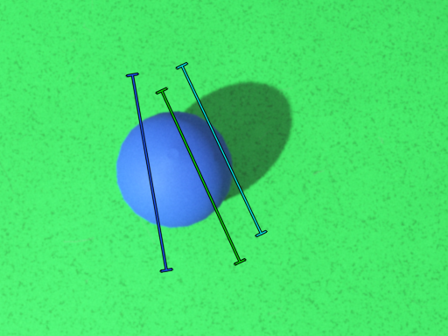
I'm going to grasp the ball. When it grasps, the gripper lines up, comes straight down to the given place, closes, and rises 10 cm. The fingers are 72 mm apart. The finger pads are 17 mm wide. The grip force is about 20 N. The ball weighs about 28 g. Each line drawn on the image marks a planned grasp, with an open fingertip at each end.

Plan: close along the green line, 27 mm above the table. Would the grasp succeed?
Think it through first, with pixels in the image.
Open fingertips: (161, 90) and (239, 261)
Way in: clear.
The fingers overlap it by 17 mm from their tips.
Width at the pads: 42 mm
Once gripped, the pads press on it about 10° from head-on.
Weight: about 28 g
Center of mass: (174, 169), 8 mm horizontally from the middle of where it's gripped
The pads can hold that.
Answer: Yes
